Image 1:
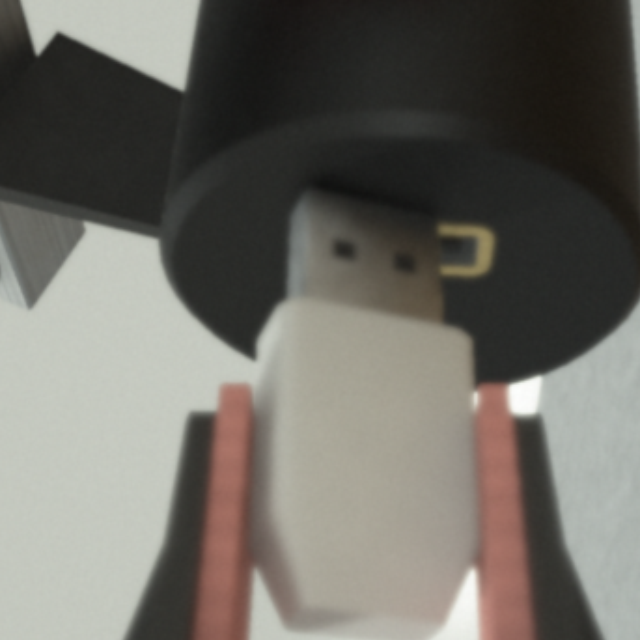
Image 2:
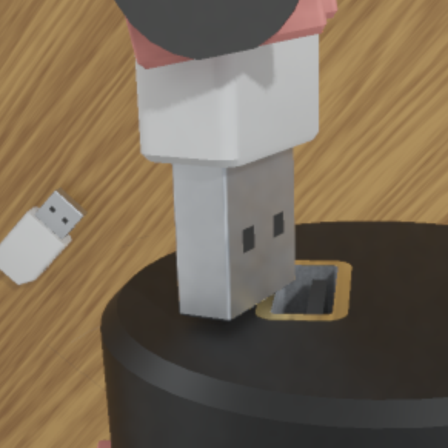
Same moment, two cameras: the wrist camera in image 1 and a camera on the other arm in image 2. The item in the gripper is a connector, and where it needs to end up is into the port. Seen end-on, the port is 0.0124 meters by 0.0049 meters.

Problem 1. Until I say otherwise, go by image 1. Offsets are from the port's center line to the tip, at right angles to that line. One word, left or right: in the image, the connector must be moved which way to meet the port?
right
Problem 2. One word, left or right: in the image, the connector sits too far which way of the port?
left
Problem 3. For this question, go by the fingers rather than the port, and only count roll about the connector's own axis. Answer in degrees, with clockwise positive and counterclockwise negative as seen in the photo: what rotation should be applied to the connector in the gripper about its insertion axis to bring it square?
-20°
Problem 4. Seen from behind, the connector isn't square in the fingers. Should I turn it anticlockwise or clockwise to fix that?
anticlockwise
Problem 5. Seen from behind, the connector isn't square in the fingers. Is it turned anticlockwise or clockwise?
clockwise
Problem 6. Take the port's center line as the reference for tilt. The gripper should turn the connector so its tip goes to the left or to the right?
So the tip goes to the right.
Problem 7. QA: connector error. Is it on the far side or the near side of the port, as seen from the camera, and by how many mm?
Near side, 5.0 mm
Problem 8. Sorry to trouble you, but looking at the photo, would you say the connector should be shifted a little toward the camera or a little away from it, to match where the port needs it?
away
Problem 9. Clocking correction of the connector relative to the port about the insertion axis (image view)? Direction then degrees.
CCW 20 deg
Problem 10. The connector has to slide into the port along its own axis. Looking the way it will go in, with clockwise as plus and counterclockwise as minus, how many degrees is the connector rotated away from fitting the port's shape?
+20°
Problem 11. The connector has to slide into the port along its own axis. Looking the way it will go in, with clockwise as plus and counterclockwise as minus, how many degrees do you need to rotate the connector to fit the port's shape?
-20°
